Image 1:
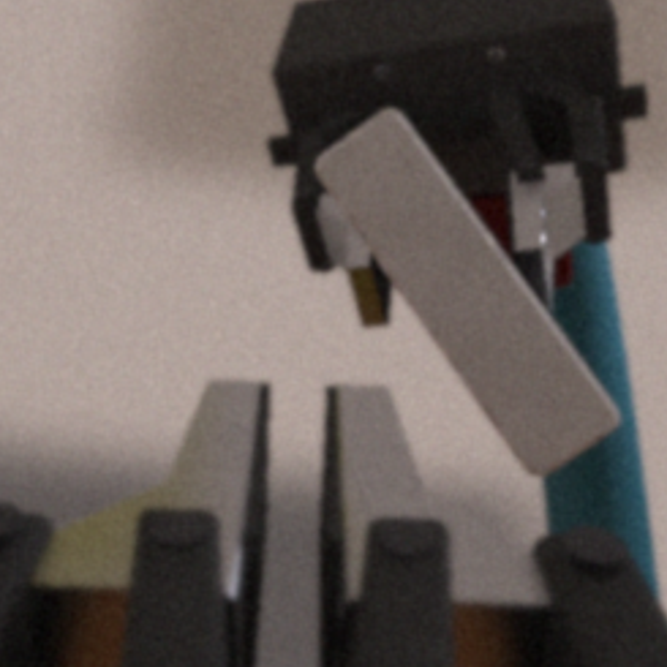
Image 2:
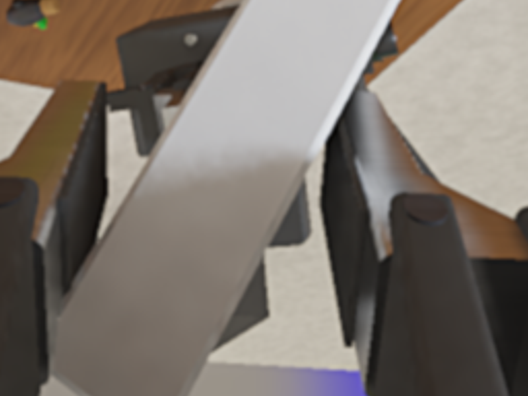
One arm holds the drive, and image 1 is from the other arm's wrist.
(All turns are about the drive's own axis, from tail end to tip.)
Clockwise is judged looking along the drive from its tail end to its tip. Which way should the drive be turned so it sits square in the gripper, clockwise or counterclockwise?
Counterclockwise
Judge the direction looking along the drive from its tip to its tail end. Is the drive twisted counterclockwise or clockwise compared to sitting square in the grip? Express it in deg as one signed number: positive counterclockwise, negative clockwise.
+29
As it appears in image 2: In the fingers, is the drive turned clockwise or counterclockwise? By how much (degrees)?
Clockwise, 29°
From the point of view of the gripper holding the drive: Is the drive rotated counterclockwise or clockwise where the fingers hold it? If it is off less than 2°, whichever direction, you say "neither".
Clockwise
